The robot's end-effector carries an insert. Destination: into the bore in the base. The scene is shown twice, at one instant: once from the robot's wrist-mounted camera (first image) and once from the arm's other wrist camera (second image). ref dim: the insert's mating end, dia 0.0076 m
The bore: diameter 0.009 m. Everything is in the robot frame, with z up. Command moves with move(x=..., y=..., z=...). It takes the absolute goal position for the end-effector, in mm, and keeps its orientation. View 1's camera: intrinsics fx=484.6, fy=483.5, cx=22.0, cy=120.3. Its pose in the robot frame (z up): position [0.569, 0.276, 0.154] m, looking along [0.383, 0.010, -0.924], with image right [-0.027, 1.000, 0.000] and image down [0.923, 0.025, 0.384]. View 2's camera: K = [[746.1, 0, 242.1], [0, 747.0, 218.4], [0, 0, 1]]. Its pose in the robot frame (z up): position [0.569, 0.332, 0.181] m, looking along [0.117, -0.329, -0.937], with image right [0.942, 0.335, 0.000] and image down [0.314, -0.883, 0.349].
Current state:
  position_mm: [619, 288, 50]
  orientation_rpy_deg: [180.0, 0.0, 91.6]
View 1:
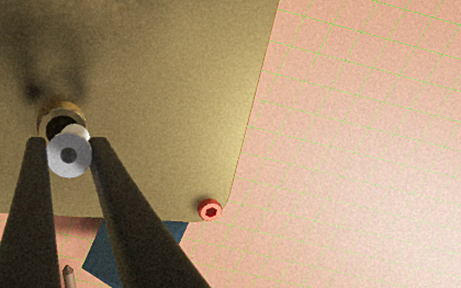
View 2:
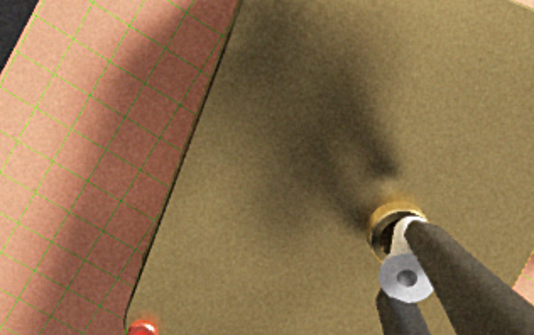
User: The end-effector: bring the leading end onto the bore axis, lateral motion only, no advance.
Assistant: move(x=618, y=285, z=50)
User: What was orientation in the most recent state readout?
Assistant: [180.0, 0.0, 91.6]
